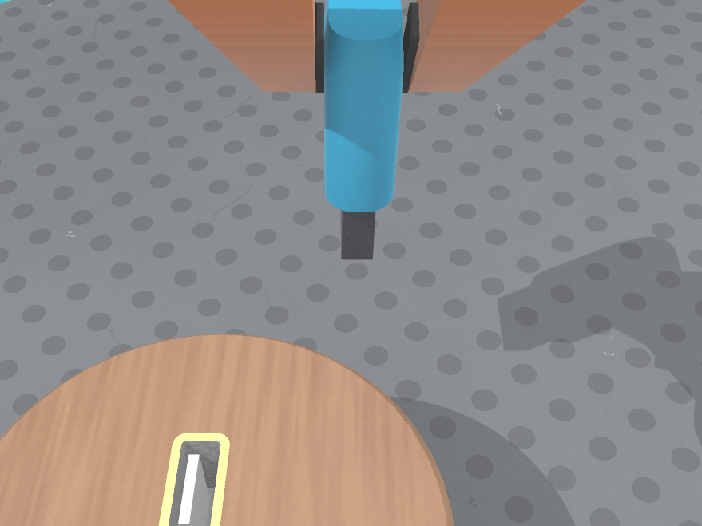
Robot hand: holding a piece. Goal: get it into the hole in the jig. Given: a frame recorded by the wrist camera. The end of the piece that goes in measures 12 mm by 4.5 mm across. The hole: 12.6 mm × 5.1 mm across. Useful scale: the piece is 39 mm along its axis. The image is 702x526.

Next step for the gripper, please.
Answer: Swing the piece's back end 3 deg to the far side, pivoting on its leading end. Shift the piece 24.9 mm left and 34.0 mm to the near side. Then slide it straight in.
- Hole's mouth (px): (195, 485)
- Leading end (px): (356, 229)
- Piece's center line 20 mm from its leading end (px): (359, 126)
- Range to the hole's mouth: 12.4 cm
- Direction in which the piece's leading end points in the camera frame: [0.00, 0.67, 0.74]
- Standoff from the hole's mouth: 7.2 mm
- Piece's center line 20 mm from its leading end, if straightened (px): (354, 121)
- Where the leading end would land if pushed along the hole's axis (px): (356, 262)
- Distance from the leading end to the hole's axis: 42.2 mm
